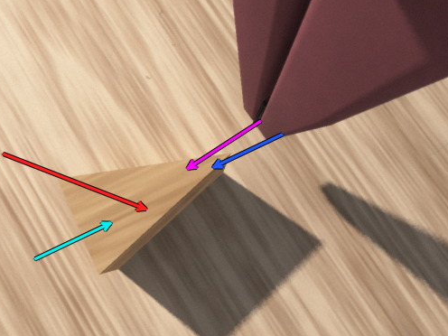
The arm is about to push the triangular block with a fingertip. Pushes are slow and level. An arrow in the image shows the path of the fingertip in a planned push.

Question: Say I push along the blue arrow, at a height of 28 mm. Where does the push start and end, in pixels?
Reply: From [281, 134] to [214, 166]

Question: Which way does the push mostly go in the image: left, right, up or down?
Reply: left

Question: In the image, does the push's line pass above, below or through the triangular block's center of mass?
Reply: Through it

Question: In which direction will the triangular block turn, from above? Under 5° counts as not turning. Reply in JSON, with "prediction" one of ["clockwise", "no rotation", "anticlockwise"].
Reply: {"prediction": "no rotation"}
